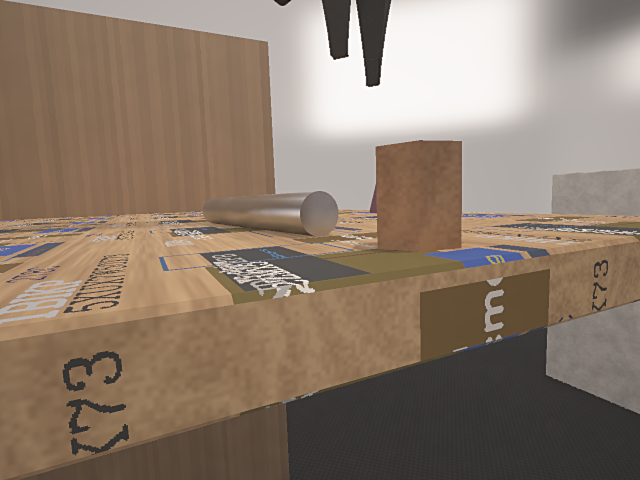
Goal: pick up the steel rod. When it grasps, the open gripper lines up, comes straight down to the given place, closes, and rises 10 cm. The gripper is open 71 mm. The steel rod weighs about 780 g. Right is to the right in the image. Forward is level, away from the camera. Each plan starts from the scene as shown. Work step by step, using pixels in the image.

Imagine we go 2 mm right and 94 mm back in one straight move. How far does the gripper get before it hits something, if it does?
Path of the gripper's tip: (358, 73) to (379, 14)
Height above the table: 118 mm to 118 mm
Nothing is in the way.
Answer: All the way

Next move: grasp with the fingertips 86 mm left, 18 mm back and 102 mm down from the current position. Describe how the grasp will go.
Open fingertips: (221, 208) and (276, 205)
Their height above the table: 17 mm
Way in: clear.
The fingers overlap it by 9 mm from their tips.
They meet a corner or a slope.
That's too steep for friction to hold.
Answer: It slips out of the fingers as they lift.

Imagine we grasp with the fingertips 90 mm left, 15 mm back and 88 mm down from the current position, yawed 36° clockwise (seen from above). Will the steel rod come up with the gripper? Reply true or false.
Open fingertips: (200, 190) and (289, 188)
Their height above the table: 30 mm
Way in: clear.
Between the pads: nothing. They close 5 mm short of it.
Answer: false

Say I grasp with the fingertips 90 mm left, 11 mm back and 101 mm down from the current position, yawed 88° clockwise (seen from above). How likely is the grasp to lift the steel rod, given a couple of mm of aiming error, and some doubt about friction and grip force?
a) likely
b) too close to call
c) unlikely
Open fingertips: (213, 206) and (289, 204)
Their height above the table: 18 mm
Way in: clear.
The fingers overlap it by 8 mm from their tips.
They meet a corner or a slope.
That's too steep for friction to hold.
Answer: c

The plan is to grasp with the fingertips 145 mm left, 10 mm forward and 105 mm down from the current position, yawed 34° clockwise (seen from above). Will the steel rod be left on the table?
Open fingertips: (143, 214) and (230, 210)
Their height above the table: 14 mm
Way in: a finger hits the steel rod at (232, 197).
Answer: Yes
